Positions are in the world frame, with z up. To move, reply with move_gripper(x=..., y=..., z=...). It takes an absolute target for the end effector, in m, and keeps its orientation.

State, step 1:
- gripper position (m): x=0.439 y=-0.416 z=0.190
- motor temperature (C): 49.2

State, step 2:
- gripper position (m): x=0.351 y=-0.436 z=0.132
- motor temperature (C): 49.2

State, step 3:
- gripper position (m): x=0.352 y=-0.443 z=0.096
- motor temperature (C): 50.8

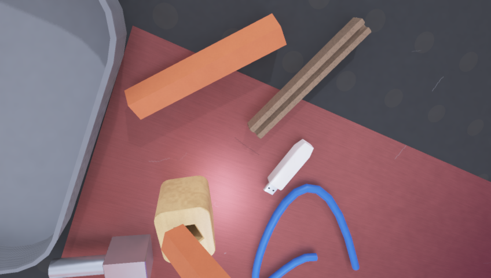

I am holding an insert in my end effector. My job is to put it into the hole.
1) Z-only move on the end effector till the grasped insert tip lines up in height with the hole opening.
move_gripper(x=0.352, y=-0.443, z=0.090)
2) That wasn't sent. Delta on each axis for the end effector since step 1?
x=-0.087 y=-0.027 z=-0.094
